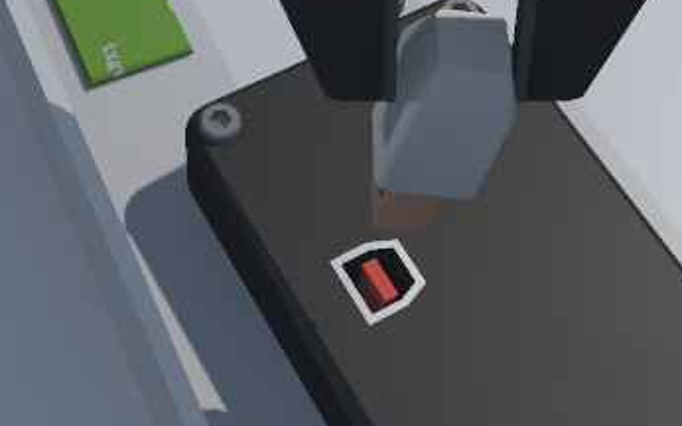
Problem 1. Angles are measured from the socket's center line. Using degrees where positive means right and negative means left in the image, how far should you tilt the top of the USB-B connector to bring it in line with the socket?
-7°

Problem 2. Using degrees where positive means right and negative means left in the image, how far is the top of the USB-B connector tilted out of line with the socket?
7°

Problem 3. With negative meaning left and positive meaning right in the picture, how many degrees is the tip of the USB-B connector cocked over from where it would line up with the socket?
-7°

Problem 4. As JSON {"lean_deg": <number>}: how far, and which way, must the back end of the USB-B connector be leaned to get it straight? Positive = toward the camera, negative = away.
{"lean_deg": 6}

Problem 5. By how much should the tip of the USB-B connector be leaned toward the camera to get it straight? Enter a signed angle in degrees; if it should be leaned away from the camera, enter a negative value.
-6°

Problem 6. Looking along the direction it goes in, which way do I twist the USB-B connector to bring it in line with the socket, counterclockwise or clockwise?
Twist it 30° counterclockwise.

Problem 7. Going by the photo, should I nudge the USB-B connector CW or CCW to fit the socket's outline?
Nudge it 30° CCW.
